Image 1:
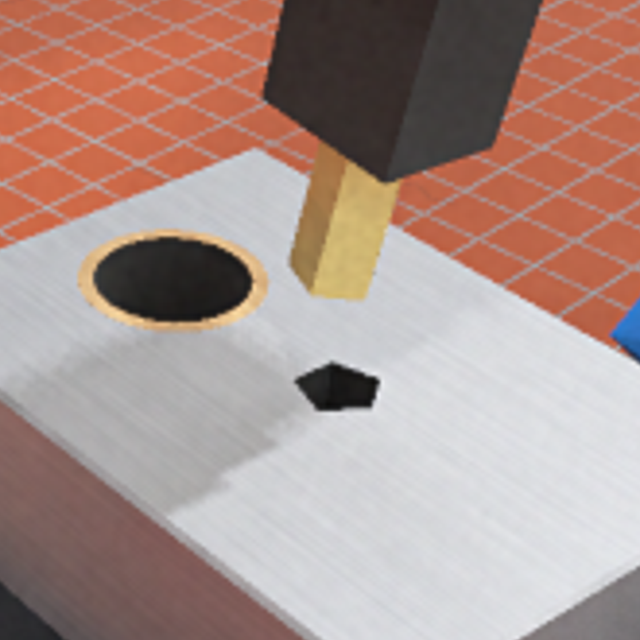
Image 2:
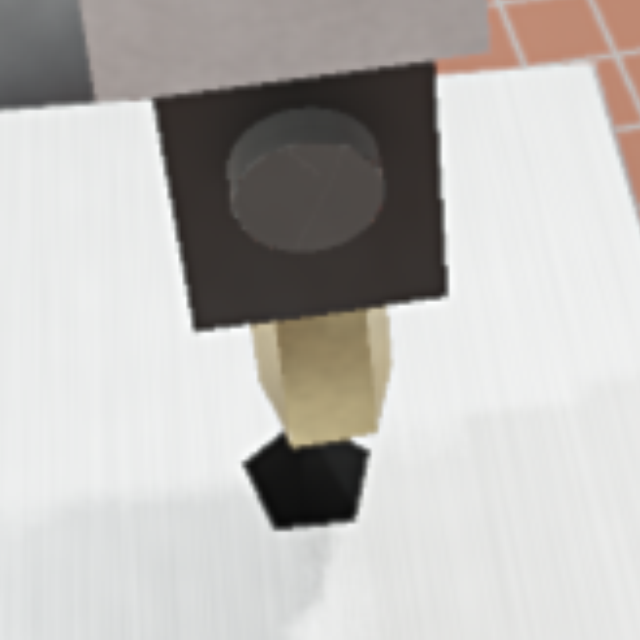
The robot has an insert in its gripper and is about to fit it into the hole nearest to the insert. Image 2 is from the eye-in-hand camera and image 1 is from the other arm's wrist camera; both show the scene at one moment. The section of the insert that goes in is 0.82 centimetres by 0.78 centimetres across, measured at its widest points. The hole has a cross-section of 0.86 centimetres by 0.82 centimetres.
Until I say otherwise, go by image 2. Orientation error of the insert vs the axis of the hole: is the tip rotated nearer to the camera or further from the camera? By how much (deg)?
Nearer, 5.3°

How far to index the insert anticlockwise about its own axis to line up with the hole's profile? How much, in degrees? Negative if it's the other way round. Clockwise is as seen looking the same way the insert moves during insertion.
+0.1

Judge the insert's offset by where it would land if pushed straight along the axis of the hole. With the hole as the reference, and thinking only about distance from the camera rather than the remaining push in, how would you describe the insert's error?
Closer to the camera than the target

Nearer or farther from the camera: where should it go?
farther

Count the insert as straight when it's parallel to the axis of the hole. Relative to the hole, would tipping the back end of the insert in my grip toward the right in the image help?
Yes

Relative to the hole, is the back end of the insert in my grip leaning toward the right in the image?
No

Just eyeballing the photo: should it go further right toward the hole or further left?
It should go further left.

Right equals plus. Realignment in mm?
-1.2 mm

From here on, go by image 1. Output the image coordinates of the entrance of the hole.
(338, 387)

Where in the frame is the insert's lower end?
(332, 278)

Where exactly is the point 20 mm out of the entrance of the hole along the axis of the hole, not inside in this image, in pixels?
(365, 202)

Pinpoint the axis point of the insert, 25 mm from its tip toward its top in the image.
(404, 23)

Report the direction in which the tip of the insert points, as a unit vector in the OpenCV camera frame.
[-0.11, 0.69, 0.71]

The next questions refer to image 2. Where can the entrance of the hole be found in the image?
(308, 475)

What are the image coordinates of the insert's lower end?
(328, 395)

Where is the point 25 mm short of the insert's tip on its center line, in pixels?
(292, 85)

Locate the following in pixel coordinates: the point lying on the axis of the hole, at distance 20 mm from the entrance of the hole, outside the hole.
(309, 288)

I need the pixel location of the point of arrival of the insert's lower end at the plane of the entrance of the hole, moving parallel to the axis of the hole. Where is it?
(327, 499)

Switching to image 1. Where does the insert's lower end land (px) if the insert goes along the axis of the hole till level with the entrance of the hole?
(318, 382)

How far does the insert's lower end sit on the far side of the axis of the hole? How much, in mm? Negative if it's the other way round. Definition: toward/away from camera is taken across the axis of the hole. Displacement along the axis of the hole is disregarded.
+0.4

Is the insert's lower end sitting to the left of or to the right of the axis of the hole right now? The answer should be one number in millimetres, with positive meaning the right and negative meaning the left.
-2.0

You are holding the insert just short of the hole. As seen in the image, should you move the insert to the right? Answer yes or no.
Yes
